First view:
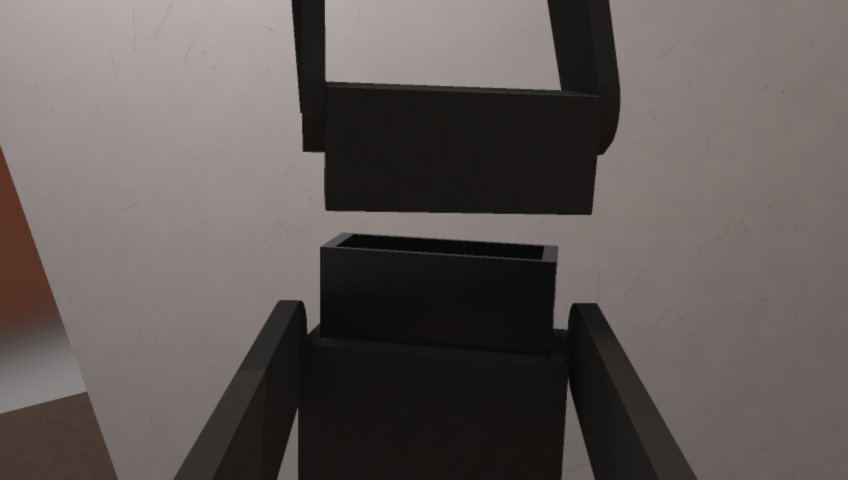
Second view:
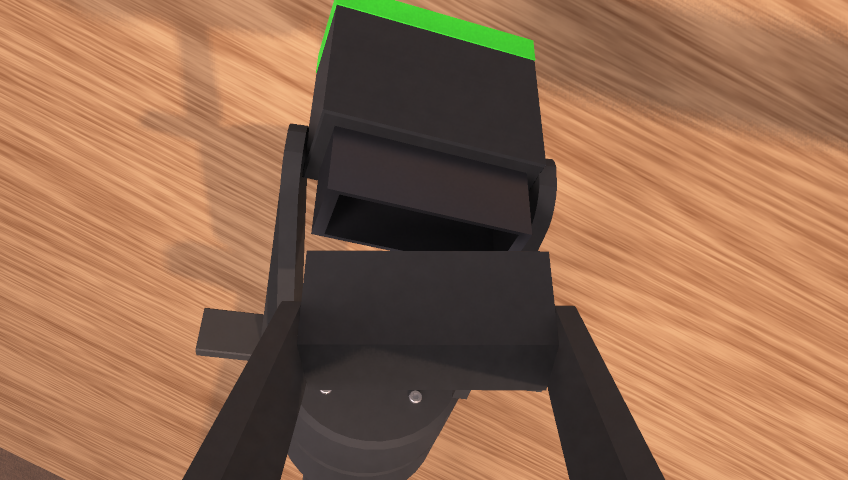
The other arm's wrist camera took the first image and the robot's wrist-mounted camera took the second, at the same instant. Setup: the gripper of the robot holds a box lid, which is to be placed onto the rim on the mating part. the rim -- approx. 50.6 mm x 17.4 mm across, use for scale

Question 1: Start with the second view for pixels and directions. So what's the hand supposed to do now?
Swing the box lid's tail end 2° toward the camera, pivoting on its leading end. Twist it 18° clockwise, as seen from its tail end. Move the box lid 1.6 mm left and 3.2 mm toward the camera. Then push it straight on.
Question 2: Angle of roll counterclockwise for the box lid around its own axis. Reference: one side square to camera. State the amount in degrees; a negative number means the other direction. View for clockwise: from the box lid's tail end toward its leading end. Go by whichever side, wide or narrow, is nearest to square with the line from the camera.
-1
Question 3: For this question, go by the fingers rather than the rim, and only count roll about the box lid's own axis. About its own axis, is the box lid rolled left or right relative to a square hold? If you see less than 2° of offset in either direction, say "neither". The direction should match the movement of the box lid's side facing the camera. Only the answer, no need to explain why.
neither
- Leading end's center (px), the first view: (452, 203)
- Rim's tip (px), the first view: (441, 246)
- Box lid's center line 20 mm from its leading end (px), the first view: (457, 109)
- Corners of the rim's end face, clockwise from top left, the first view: (319, 246), (342, 232), (558, 245), (556, 262)
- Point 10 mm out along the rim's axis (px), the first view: (443, 201)
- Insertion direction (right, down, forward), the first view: [-0.03, 0.98, 0.20]
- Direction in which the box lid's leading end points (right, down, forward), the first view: [-0.04, 0.97, 0.23]
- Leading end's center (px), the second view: (427, 276)
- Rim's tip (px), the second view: (421, 234)
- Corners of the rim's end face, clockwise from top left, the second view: (327, 188), (532, 234), (504, 274), (311, 234)
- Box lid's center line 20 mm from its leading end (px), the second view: (427, 351)
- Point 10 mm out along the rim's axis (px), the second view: (420, 267)
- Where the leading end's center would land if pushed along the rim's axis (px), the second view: (427, 242)
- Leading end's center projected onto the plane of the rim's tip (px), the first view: (451, 249)
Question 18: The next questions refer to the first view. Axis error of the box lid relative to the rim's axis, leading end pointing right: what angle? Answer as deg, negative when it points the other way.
-1
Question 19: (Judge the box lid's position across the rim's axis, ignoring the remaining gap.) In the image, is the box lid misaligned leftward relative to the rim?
No
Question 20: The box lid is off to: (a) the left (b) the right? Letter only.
b
